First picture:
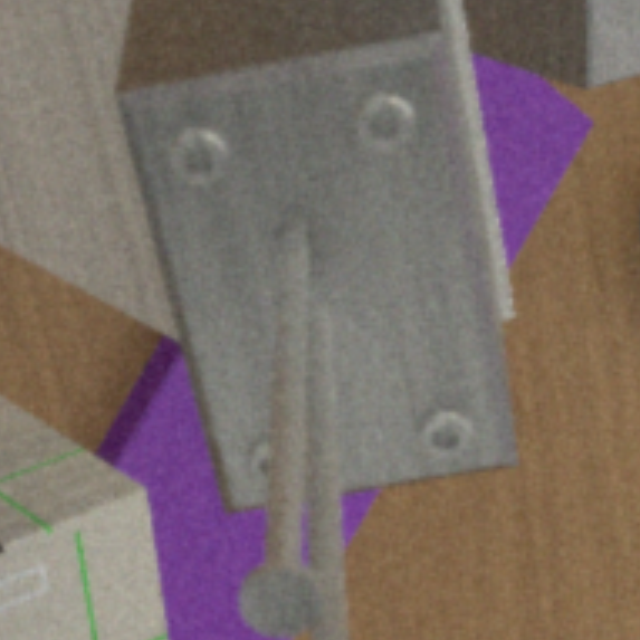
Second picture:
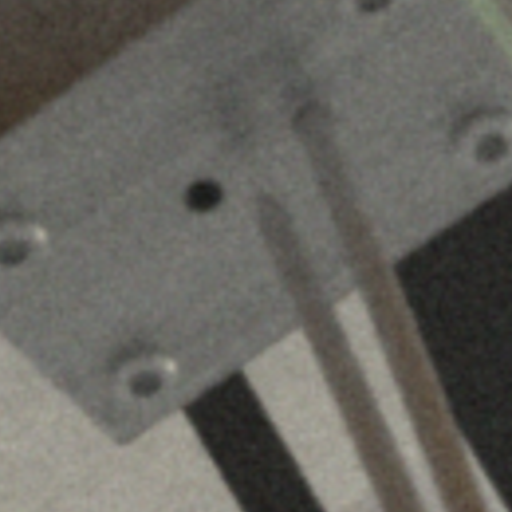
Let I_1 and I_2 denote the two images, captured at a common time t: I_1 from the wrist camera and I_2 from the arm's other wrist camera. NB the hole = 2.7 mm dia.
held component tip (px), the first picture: (314, 298)
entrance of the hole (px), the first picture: (315, 328)
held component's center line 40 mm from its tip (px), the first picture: (325, 561)
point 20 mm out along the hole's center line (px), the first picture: (313, 457)
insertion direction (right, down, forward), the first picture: [0.02, -0.59, 0.81]
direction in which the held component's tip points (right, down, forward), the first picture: [-0.01, -0.55, 0.83]
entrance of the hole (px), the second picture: (203, 196)
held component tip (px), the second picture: (259, 187)
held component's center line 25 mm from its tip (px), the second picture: (370, 434)
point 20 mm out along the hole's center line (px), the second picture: (269, 389)
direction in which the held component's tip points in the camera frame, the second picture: [-0.30, -0.71, 0.64]
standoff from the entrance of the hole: 1.7 mm
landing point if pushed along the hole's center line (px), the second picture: (254, 171)
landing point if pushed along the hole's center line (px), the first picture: (314, 287)
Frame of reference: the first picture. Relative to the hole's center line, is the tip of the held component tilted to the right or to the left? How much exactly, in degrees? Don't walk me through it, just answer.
left, 1 deg
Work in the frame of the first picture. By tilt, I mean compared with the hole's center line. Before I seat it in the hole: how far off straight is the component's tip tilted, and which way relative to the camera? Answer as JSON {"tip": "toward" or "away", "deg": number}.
{"tip": "away", "deg": 2}
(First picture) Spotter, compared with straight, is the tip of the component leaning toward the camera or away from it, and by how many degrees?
Away from the camera, 2°
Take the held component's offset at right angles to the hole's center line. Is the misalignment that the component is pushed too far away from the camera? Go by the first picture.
No
